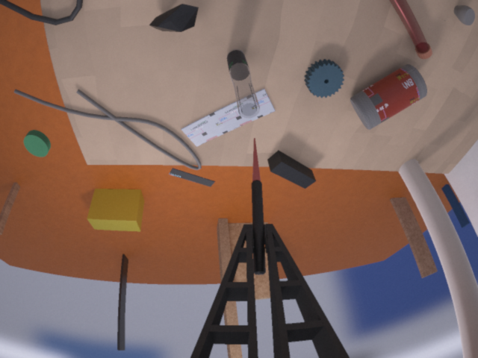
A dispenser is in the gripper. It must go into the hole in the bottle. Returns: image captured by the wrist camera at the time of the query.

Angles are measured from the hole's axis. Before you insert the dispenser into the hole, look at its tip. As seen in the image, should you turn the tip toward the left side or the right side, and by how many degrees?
The left side, 8 degrees
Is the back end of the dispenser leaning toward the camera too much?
No
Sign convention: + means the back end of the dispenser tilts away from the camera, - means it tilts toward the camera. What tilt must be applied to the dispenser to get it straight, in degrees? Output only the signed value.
-6
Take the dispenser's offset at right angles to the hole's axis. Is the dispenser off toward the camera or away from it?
away
